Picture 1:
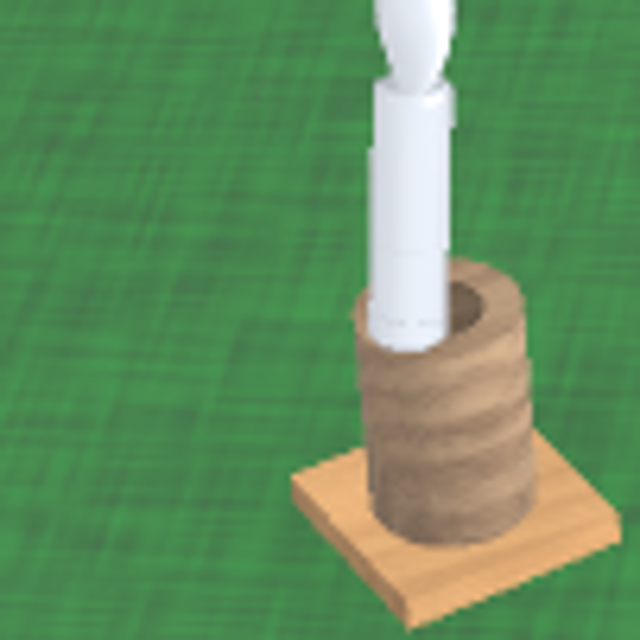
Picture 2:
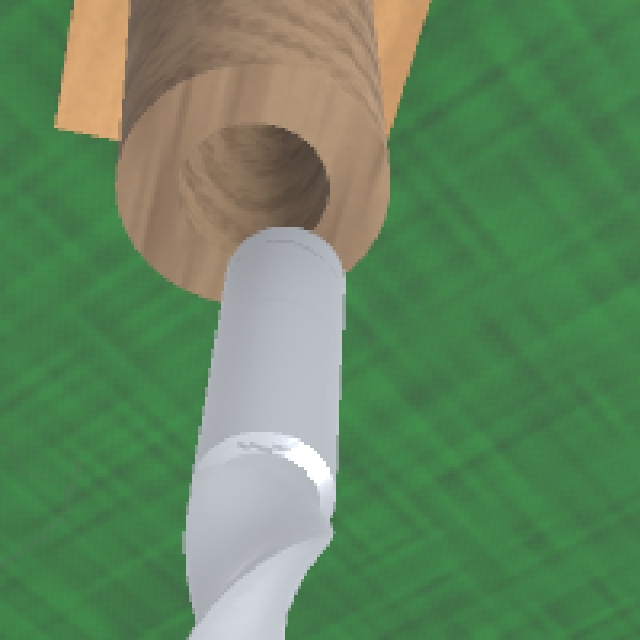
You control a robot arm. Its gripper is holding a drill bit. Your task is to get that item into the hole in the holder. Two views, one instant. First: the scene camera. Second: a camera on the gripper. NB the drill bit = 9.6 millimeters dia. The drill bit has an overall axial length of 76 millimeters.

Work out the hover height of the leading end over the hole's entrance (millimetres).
0.9

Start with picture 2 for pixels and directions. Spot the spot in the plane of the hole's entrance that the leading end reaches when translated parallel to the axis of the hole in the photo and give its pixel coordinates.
[285, 271]

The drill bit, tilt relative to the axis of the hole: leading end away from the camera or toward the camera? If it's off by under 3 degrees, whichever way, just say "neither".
away

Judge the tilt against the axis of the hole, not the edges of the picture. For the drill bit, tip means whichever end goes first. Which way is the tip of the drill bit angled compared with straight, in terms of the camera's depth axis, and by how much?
Away from the camera, 10.5°

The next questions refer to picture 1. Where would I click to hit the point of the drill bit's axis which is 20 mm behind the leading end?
[410, 190]

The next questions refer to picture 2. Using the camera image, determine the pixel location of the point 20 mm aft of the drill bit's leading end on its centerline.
[273, 398]

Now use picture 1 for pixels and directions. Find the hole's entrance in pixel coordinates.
[438, 309]

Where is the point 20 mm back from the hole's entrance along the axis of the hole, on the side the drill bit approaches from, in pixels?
[427, 176]

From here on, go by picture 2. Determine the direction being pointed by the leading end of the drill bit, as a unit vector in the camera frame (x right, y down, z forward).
[0.07, -0.61, 0.79]

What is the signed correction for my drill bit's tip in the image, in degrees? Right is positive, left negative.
-3.6°

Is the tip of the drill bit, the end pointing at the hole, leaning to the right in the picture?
Yes

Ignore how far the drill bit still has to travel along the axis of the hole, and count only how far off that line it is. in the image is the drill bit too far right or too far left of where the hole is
too far right

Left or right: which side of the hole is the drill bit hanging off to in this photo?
right

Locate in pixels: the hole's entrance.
[253, 191]

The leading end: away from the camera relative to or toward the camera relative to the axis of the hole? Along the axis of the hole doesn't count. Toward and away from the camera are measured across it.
away

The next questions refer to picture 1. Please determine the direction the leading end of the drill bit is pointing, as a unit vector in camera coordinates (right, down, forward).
[-0.04, 0.92, 0.38]

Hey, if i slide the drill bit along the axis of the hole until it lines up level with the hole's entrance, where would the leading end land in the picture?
[407, 344]

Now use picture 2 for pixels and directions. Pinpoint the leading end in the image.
[285, 278]

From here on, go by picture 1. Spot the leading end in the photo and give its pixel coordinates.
[407, 338]

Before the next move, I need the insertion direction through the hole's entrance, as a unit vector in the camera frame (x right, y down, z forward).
[0.05, 0.84, 0.53]
